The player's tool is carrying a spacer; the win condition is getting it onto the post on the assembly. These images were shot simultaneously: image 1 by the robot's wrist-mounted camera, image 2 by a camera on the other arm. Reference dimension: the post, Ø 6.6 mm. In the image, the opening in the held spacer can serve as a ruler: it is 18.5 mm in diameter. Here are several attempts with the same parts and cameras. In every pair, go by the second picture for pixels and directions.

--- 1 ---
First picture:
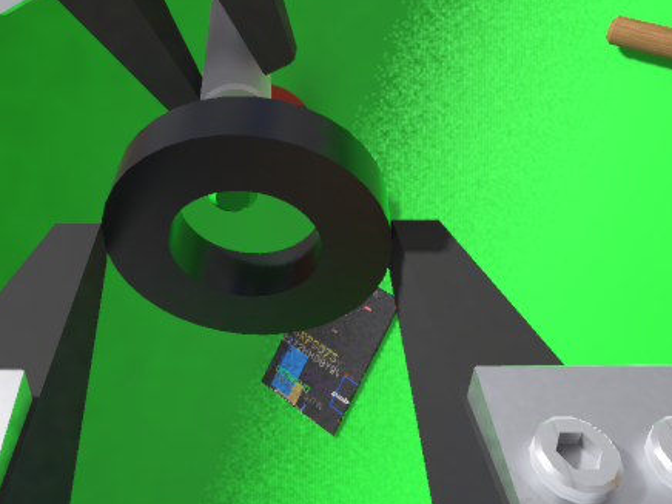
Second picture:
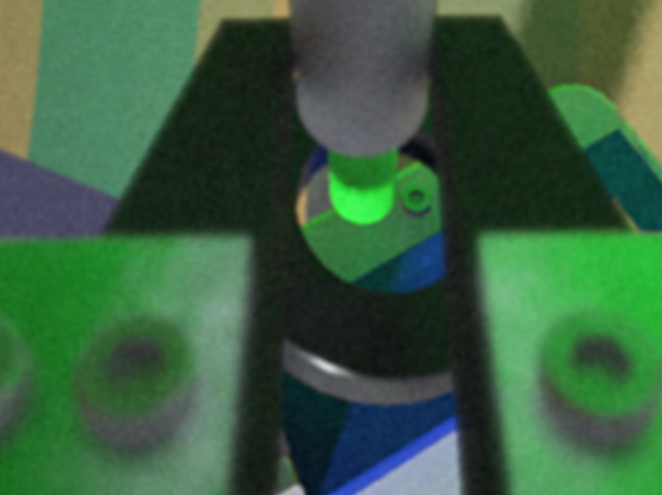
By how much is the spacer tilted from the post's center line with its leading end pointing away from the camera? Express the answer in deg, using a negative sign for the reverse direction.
-1

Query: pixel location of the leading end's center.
[386, 200]

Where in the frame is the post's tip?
[363, 195]

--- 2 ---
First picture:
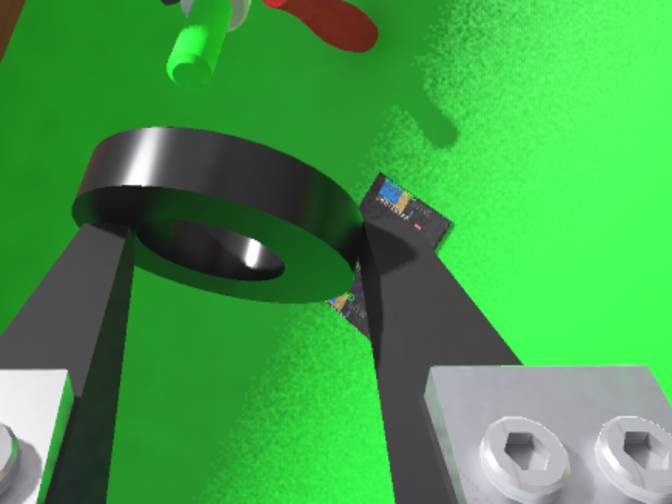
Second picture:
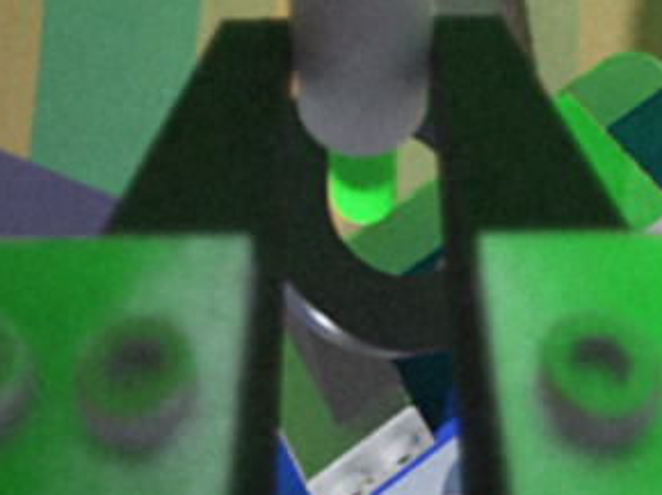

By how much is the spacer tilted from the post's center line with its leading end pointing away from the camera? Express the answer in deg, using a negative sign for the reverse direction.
-13

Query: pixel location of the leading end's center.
[403, 193]

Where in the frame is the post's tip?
[363, 195]
